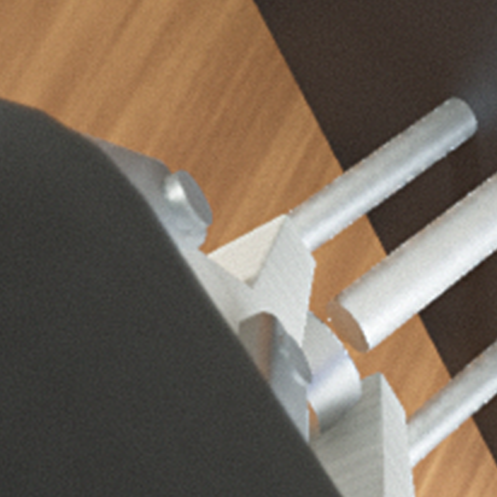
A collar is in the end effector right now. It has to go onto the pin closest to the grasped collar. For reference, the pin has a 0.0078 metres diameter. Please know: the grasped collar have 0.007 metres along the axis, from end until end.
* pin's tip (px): (347, 327)
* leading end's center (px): (313, 350)
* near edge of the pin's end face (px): (356, 320)
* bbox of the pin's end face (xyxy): [326, 300, 369, 353]
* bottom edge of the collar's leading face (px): (357, 402)
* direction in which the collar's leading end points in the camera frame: [0.68, -0.61, 0.41]
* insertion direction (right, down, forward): [0.73, -0.59, 0.35]
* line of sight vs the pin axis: 69 degrees
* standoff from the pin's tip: 5.1 mm
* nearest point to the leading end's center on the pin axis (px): (316, 351)
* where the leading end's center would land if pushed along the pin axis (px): (344, 326)
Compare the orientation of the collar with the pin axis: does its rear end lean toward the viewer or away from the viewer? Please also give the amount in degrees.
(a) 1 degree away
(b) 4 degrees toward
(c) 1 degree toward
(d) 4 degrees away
b
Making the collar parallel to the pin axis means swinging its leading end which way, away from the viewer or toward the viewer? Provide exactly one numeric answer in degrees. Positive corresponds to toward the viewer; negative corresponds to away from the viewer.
4
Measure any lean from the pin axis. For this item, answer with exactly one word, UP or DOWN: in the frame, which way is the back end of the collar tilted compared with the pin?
DOWN
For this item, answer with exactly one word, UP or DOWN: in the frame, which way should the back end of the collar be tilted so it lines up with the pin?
UP
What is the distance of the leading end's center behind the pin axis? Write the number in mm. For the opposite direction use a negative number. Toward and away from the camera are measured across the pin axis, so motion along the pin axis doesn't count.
0.7
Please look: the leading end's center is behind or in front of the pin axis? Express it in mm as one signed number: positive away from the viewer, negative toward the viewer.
0.7
